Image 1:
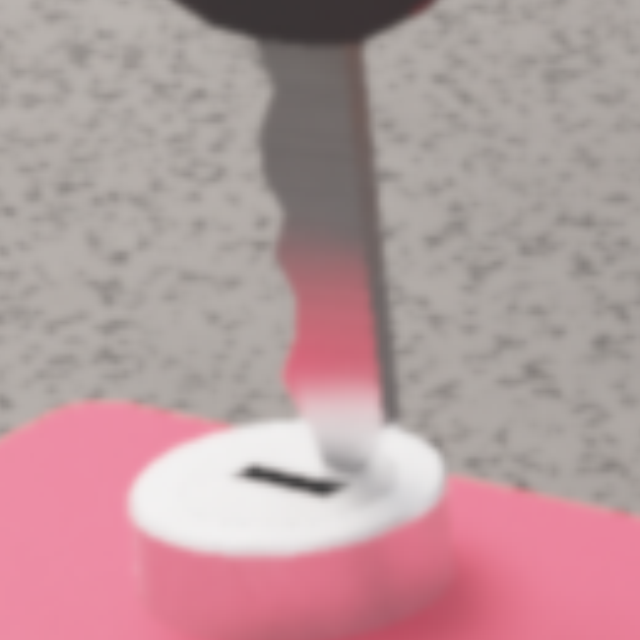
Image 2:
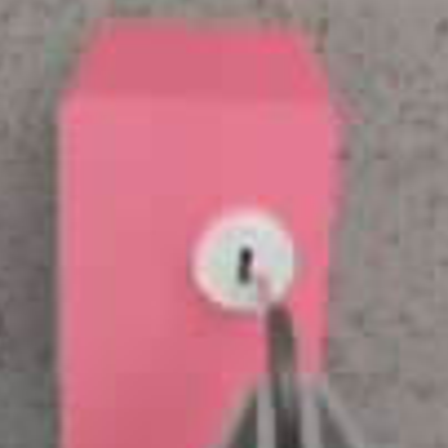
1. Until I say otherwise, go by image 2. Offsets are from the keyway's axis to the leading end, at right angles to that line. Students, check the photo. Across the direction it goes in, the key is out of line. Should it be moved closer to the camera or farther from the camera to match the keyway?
Closer
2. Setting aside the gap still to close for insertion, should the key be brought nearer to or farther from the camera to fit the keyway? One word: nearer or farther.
nearer
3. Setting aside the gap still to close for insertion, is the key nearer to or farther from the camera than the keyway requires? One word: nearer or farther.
farther
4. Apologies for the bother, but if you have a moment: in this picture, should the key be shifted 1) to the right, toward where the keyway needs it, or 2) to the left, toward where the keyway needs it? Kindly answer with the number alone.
2
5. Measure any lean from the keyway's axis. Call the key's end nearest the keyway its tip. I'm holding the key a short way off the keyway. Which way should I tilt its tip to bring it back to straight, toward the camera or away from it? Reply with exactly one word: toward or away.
toward
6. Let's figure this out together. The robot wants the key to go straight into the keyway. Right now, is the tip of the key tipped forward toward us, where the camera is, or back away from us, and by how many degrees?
Back away from us, 2 degrees.
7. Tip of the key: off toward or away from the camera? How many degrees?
Away, 2°
